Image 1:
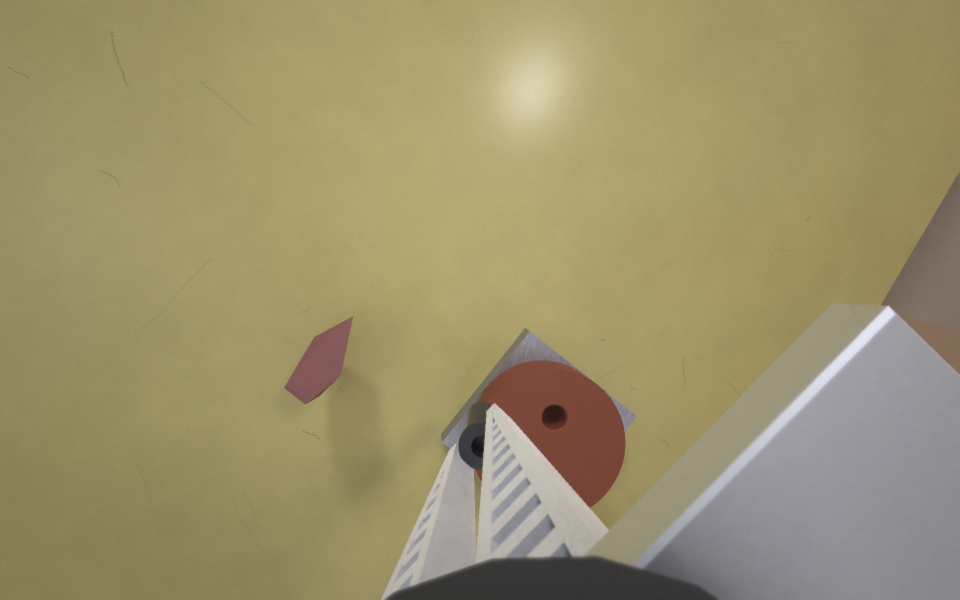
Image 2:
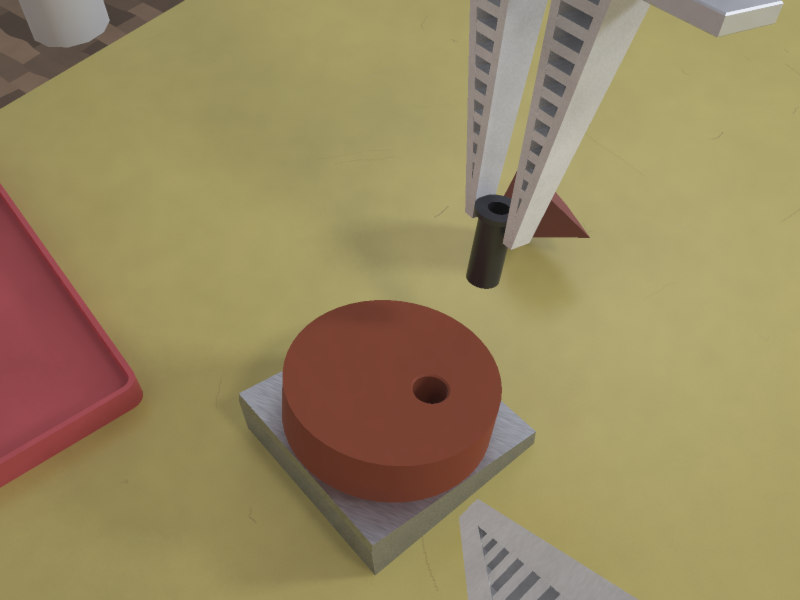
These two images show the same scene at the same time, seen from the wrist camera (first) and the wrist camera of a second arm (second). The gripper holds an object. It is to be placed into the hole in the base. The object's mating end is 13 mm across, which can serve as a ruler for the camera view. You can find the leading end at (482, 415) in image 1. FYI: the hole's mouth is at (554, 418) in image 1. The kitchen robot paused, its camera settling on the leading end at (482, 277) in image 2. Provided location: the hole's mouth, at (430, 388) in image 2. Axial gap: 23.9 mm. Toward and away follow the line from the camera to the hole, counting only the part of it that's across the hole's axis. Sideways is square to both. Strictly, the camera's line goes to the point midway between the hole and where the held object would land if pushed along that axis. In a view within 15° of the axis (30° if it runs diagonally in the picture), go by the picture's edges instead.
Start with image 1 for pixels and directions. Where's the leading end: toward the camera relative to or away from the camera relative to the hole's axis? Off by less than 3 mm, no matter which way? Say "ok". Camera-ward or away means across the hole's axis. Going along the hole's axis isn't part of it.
Toward
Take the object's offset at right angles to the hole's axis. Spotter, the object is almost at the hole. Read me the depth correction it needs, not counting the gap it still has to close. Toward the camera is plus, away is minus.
-25.5 mm
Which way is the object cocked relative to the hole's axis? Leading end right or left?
Right
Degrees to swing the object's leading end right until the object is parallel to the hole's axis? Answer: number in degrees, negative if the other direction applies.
-3
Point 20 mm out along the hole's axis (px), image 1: (565, 433)
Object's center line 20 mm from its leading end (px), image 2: (492, 235)
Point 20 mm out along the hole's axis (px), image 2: (437, 351)
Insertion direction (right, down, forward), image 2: [-0.10, 0.73, 0.68]
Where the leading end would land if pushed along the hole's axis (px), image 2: (472, 322)
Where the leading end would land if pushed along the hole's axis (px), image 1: (479, 399)
